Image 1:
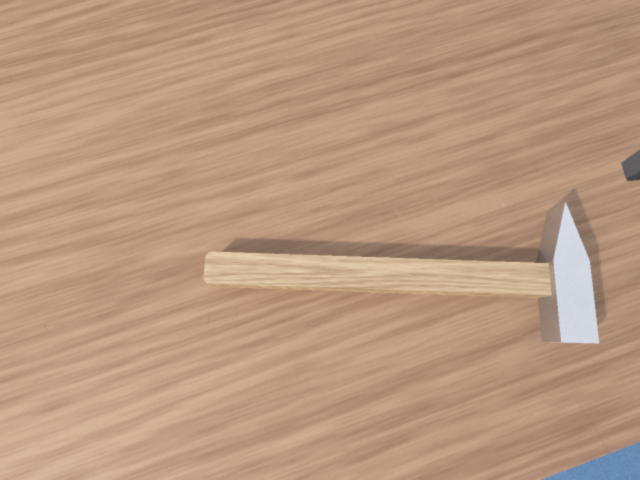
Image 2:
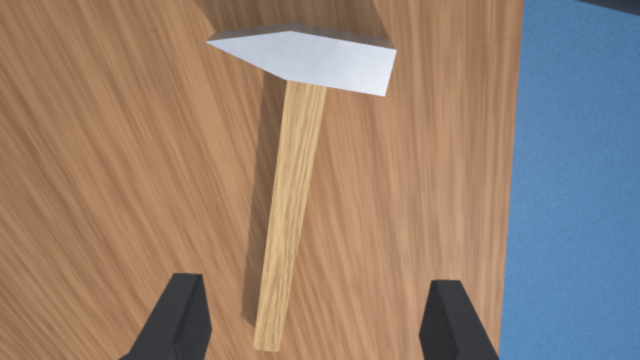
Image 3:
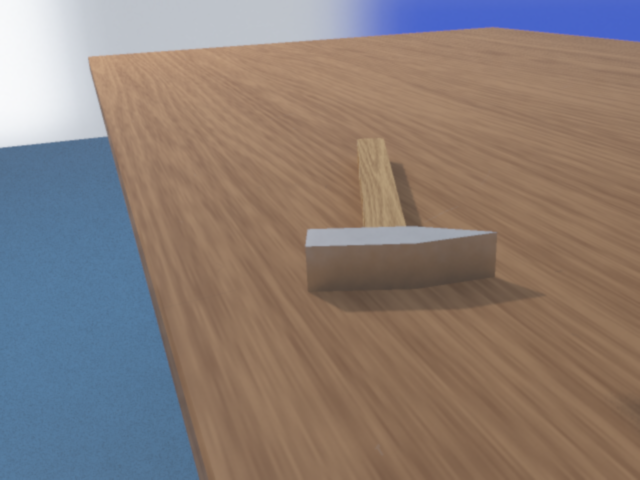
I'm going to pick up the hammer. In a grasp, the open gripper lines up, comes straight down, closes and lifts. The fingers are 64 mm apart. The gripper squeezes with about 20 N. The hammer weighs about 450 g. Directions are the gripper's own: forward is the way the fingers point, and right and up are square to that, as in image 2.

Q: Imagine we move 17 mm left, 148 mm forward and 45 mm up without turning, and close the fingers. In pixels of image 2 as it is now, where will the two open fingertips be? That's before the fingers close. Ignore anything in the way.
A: (233, 37) and (349, 40)

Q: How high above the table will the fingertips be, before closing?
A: 7 mm

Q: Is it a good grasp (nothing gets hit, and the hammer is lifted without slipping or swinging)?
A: No

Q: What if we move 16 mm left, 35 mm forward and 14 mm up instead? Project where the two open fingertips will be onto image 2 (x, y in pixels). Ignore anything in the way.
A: (183, 197) and (365, 201)

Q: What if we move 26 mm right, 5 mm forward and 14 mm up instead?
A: (295, 258) and (516, 264)

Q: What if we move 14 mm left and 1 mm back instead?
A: (158, 305) and (376, 310)

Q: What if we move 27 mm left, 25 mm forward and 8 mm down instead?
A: (153, 262) and (331, 266)

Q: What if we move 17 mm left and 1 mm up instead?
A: (148, 298) and (366, 303)
